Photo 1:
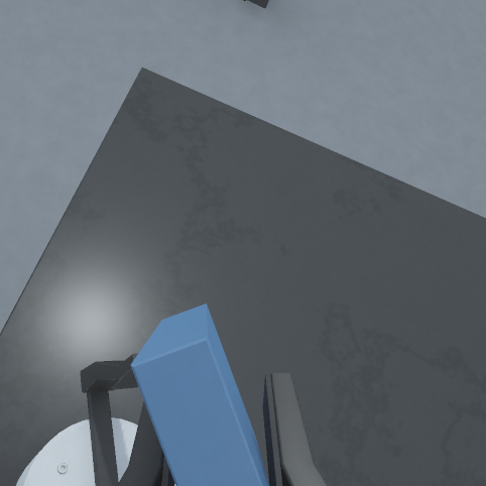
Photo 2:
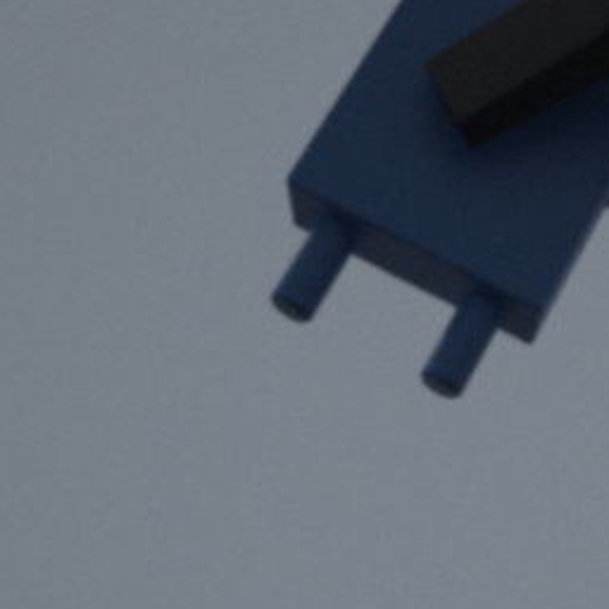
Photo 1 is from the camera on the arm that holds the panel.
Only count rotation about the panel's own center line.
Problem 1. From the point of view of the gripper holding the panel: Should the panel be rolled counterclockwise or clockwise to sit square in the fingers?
Clockwise
